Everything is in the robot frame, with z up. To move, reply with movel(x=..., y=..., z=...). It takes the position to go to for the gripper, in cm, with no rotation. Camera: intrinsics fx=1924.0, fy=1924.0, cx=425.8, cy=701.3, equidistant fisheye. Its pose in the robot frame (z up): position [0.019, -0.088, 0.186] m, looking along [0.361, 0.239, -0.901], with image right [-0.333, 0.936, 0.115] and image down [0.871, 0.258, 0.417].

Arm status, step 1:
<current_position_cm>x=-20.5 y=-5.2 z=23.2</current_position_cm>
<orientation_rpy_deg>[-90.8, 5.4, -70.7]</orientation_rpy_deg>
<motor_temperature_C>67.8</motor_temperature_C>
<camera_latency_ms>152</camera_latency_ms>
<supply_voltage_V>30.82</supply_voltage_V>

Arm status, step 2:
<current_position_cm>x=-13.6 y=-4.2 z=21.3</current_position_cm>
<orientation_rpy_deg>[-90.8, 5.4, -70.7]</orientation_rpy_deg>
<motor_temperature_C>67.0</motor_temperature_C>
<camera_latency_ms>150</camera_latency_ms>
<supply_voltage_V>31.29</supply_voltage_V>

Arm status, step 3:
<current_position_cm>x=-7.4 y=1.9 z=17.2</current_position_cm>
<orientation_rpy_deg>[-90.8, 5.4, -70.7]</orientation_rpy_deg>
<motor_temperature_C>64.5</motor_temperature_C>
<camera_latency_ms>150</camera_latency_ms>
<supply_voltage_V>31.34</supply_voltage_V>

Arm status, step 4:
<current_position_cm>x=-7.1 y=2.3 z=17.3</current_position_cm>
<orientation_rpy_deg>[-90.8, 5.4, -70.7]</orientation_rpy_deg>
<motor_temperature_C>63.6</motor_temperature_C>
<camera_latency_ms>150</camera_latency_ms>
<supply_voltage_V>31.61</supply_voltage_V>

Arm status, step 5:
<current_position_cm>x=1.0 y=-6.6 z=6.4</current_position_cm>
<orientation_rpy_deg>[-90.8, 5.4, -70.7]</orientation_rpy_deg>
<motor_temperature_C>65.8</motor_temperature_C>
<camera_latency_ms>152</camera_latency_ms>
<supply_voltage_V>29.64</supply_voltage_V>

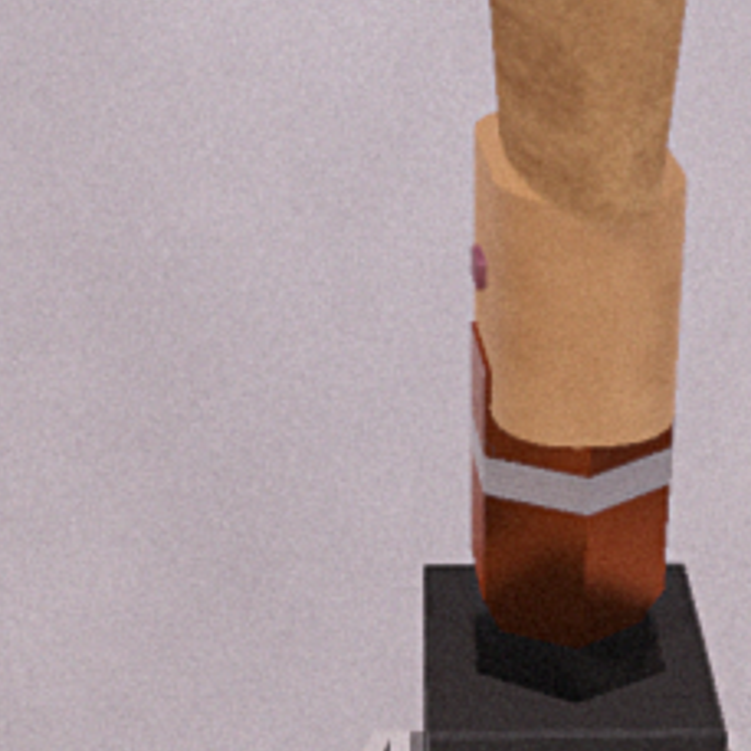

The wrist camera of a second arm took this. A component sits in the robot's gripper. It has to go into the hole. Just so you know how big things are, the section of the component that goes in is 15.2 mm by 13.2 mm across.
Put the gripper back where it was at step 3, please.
movel(x=-7.4, y=1.9, z=17.2)

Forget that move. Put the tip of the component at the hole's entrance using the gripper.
movel(x=1.2, y=-6.5, z=6.6)

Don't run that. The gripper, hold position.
movel(x=1.0, y=-6.6, z=6.4)
